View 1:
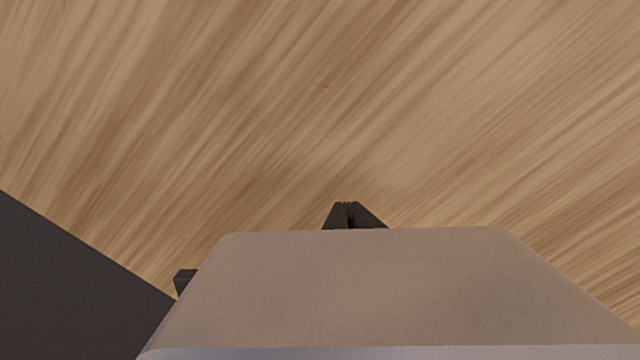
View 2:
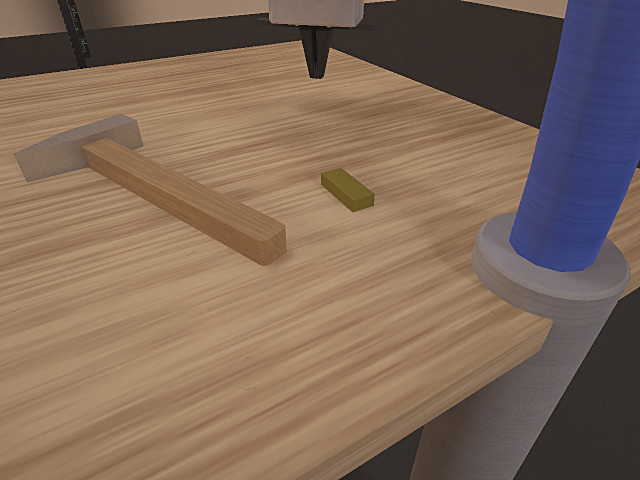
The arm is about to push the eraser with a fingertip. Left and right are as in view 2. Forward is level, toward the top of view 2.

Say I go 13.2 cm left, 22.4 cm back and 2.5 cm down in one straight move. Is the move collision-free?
No.
